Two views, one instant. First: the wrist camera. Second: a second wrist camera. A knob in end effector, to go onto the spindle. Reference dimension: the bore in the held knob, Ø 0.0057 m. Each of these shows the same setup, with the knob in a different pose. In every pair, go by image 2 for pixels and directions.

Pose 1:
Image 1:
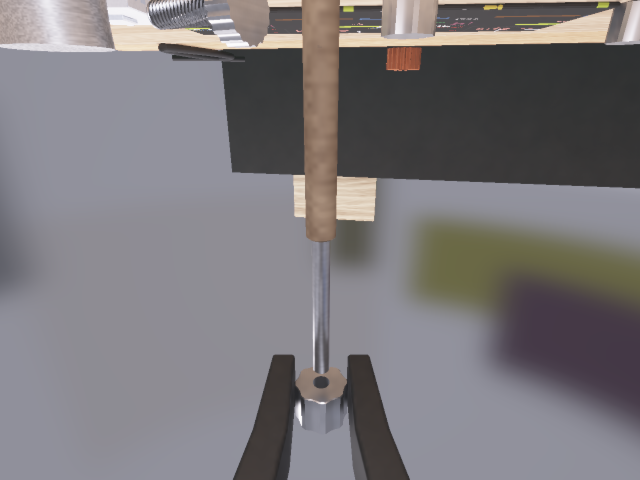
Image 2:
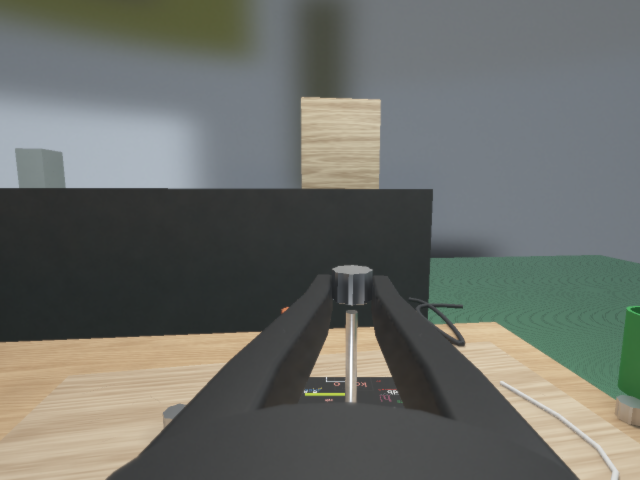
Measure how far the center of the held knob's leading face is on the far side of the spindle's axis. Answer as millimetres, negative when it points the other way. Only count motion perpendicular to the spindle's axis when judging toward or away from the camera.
0.0
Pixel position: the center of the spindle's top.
(351, 311)

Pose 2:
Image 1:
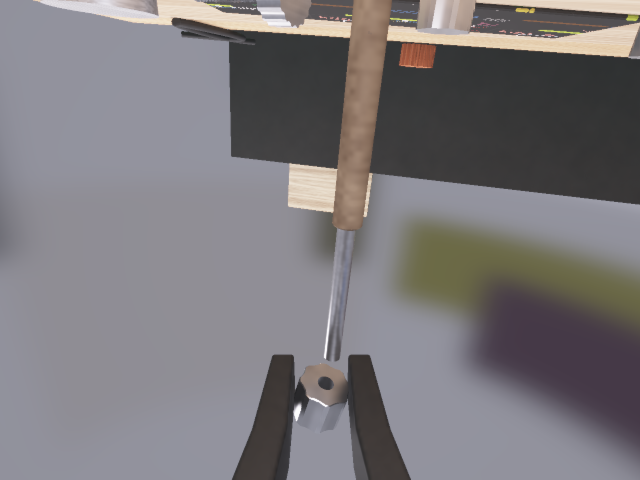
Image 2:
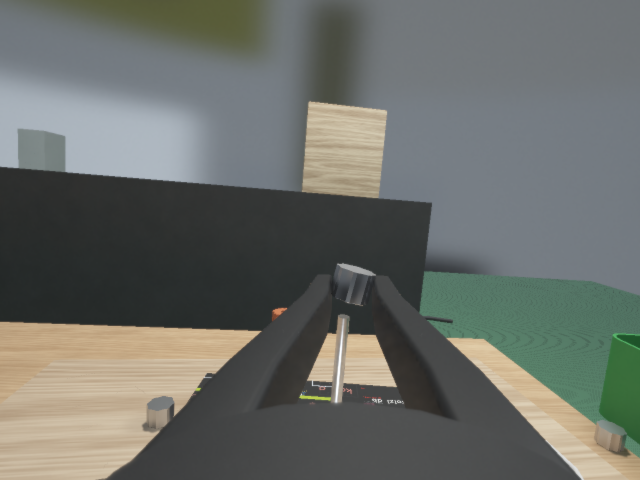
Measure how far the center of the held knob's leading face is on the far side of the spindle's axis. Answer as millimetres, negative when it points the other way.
-2.4
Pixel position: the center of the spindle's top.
(343, 316)

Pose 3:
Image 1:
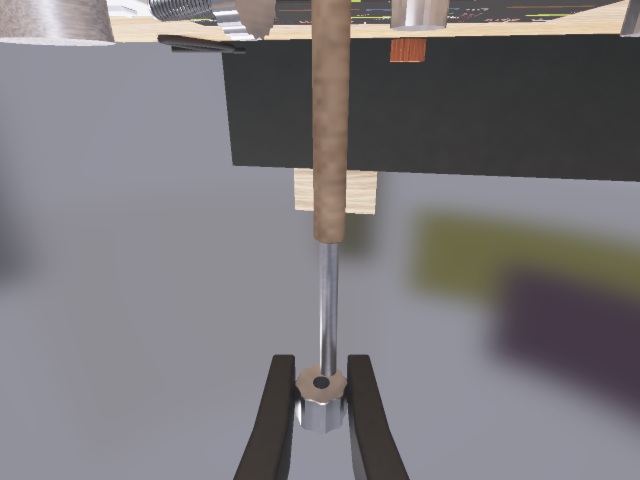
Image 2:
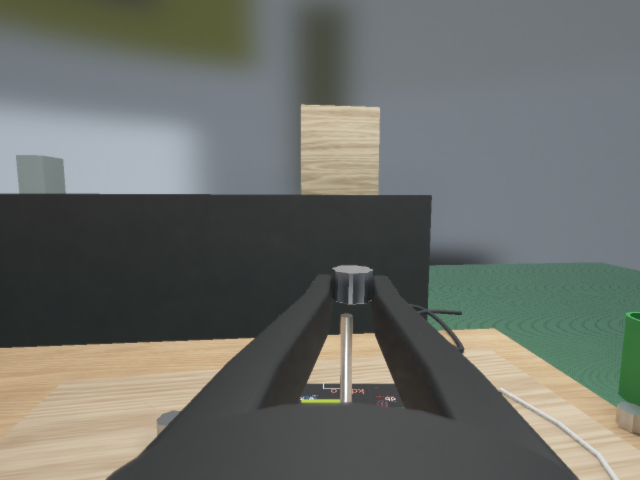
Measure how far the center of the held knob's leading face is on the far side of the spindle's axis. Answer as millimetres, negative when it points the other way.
2.0
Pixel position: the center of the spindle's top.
(346, 315)

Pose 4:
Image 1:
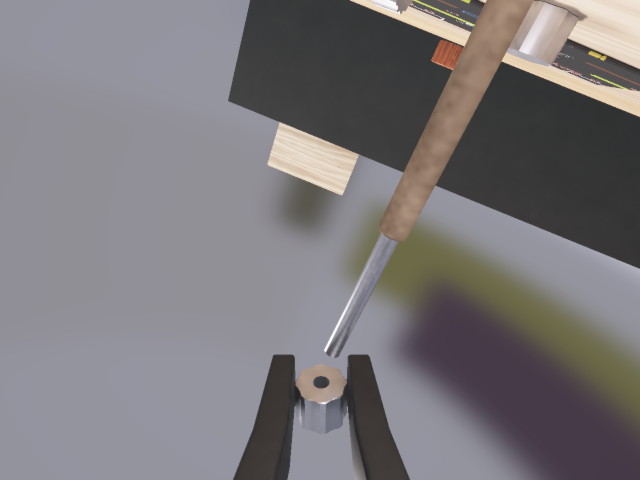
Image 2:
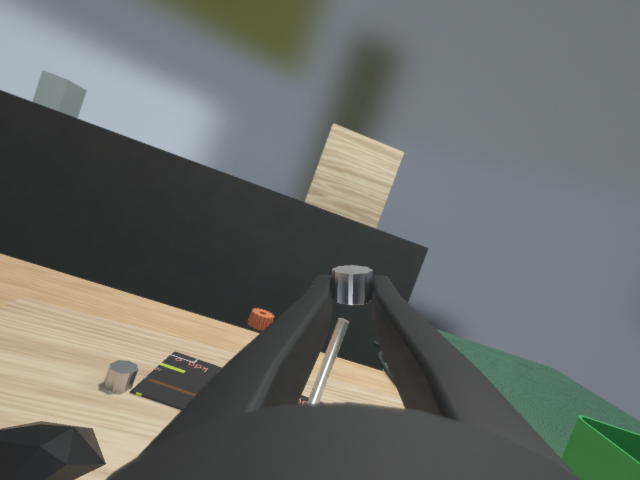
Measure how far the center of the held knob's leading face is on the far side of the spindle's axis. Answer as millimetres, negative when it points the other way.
-3.5
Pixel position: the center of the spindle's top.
(343, 320)

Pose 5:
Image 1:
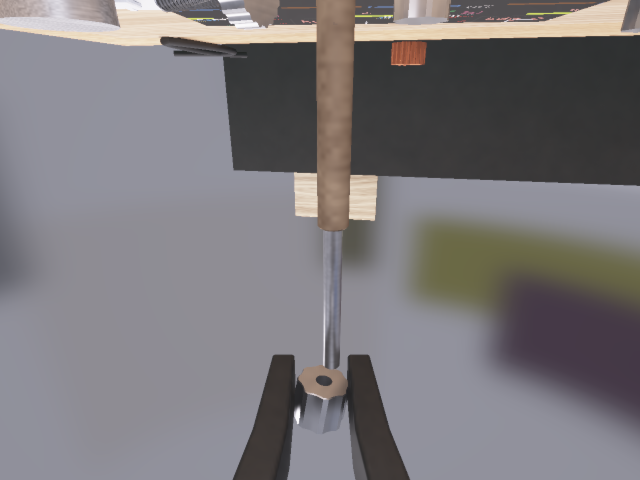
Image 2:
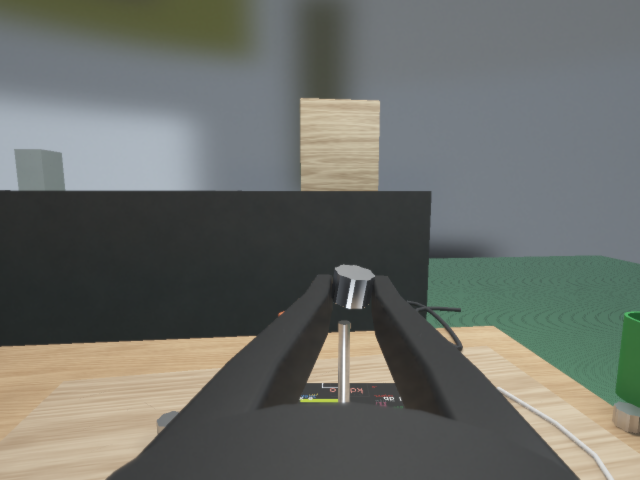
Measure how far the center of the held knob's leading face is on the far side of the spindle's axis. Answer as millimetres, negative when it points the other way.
2.7
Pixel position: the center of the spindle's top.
(344, 322)
